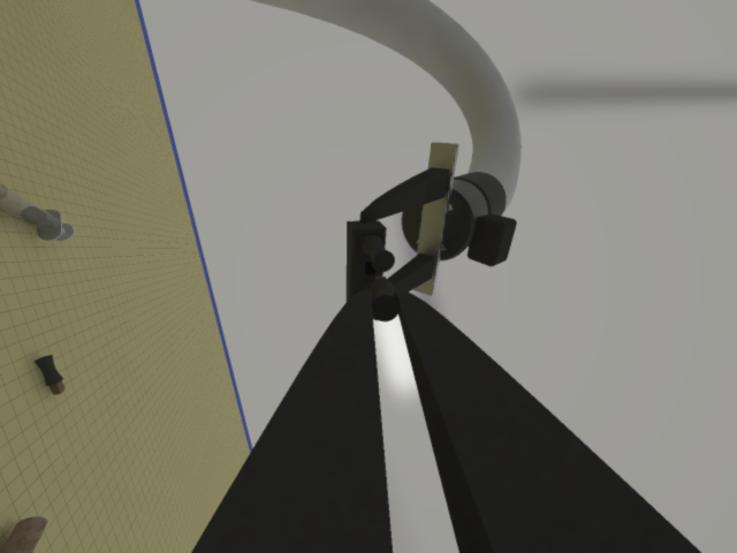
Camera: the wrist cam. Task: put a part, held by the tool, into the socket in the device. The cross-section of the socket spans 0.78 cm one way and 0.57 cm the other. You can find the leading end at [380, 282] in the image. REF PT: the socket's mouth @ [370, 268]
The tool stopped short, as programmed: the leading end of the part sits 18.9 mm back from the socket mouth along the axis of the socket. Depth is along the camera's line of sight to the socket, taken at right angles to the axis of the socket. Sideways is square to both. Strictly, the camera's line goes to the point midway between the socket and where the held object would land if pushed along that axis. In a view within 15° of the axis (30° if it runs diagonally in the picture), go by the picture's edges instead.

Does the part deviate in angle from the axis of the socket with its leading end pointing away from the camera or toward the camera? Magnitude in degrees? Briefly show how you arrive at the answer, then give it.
Leading end at [380, 282]
30 mm back along its center line: [385, 307]
If it were straight, that would be at [402, 319]
The difference has a component of 17.2 px toward the camera
At about 2.16 px/mm, that's 17.2 / 2.16 = 8.0 mm
Its back end leans asin(8.0 / 30) = 15° that way, so its leading end points away from the camera
Answer: Away, 15°

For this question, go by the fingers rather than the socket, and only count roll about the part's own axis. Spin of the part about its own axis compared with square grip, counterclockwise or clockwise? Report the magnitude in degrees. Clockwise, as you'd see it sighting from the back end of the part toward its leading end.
0°

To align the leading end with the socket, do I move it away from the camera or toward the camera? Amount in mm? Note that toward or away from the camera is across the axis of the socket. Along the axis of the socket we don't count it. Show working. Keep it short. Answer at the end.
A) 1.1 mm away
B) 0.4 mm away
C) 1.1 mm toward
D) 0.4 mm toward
Leading end at [380, 282], socket at [370, 268]
Gap along the axis ≈ 18.9 mm
Pushed straight in, it lands at [370, 266]
Its miss has a component of 1.8 px toward the camera
Scale that way ≈ 1.71 px/mm
Offset = 1.8 / 1.71 = 1.1 mm
Answer: A

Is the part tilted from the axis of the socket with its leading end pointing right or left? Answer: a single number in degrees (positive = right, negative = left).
6

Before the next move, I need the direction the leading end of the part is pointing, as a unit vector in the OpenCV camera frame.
[-0.03, -0.28, 0.96]

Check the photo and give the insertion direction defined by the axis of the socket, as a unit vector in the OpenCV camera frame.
[-0.24, -0.45, 0.86]

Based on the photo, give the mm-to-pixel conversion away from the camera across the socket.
1.7
